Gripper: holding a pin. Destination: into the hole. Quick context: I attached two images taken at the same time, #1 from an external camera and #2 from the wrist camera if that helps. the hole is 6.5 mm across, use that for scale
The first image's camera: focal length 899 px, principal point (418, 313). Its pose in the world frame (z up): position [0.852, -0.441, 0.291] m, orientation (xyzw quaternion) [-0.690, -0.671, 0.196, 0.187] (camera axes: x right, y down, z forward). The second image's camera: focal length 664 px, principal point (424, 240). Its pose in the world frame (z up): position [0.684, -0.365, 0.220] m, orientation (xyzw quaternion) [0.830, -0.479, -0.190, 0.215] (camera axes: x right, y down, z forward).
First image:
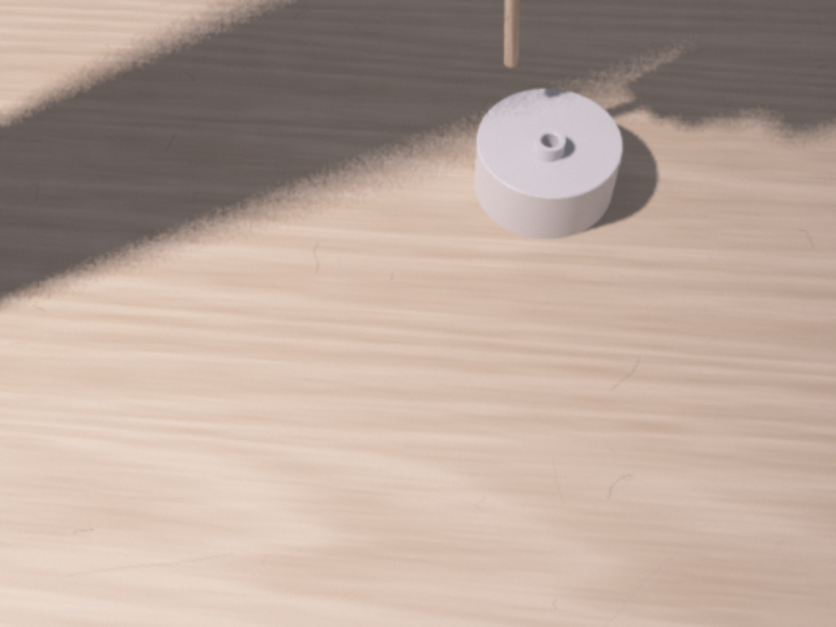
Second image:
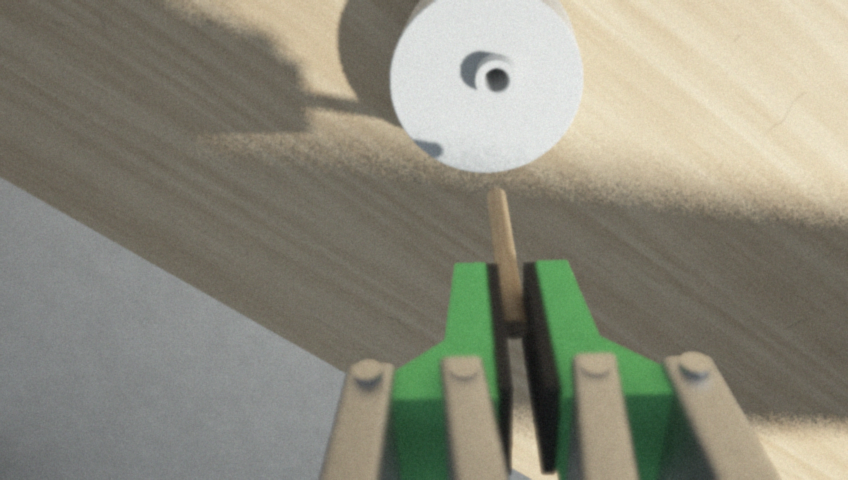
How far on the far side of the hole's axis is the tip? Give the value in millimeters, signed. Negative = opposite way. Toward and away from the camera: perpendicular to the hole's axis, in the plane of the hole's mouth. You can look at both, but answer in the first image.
18.8
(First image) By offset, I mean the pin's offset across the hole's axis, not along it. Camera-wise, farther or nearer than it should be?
Farther
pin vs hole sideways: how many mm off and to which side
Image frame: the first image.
17.2 mm, left
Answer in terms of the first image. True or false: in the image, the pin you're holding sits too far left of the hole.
True
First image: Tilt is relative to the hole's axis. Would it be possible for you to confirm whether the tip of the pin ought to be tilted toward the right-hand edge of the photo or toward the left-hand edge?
It ought to be tilted toward the left-hand edge.
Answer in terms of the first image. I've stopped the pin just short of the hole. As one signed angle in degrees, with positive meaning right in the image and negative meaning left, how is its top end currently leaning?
-3°
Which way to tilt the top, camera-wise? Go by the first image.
Away from the camera.
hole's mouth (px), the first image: (550, 139)
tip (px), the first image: (511, 62)
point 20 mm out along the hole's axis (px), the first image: (556, 99)
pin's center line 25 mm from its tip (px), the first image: (512, 8)
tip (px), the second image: (496, 196)
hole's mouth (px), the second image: (496, 80)
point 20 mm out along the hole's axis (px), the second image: (494, 108)
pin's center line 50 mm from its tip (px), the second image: (512, 311)
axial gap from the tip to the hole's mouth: 17.2 mm
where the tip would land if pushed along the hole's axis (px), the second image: (497, 167)
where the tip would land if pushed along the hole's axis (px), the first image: (507, 97)
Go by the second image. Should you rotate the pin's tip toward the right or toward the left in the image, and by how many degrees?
Toward the right, 5°
